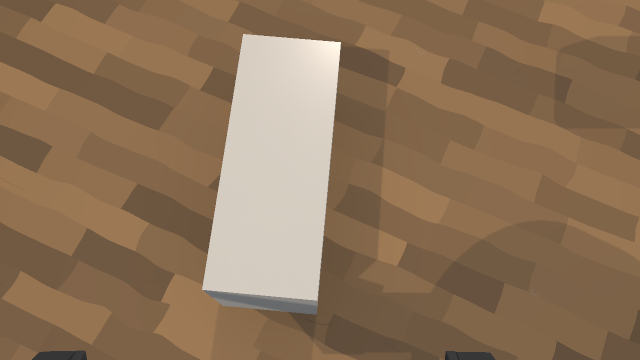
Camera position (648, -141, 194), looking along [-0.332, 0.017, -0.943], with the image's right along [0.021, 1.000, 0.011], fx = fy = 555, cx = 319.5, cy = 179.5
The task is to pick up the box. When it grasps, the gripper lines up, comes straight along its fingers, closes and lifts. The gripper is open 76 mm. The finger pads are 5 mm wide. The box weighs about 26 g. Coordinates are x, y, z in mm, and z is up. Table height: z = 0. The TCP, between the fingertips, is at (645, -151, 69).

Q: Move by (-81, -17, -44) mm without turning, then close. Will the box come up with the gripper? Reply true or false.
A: true

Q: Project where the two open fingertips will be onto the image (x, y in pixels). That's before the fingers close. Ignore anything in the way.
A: (114, 110) and (340, 111)

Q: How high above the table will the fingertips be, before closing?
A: 26 mm

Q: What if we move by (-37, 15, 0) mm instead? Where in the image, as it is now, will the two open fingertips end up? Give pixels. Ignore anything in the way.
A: (168, 194) and (490, 195)

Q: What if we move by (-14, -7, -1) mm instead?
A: (67, 294) and (408, 295)
